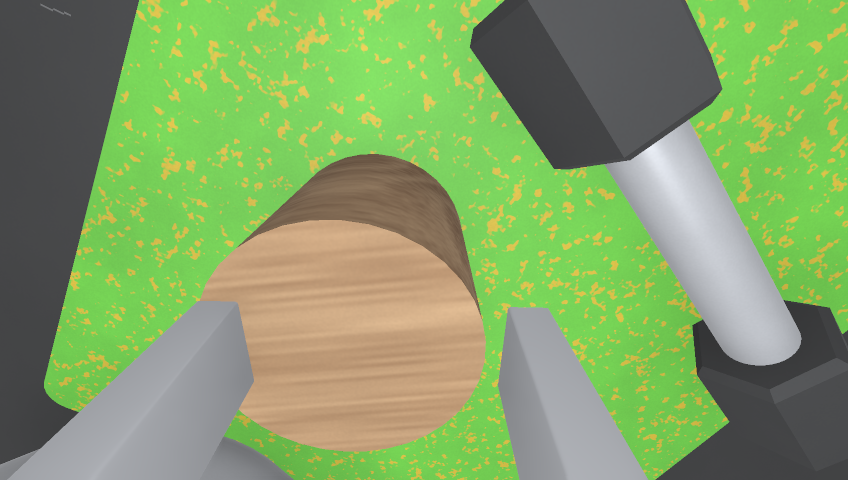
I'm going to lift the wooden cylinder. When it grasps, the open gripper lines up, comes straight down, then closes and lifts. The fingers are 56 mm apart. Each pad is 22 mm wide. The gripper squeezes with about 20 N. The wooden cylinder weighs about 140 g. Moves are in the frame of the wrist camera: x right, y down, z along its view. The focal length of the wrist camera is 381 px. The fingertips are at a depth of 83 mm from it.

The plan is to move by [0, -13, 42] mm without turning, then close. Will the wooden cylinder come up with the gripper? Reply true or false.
false

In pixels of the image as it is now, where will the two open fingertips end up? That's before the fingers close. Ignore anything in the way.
[306, 270] and [476, 274]
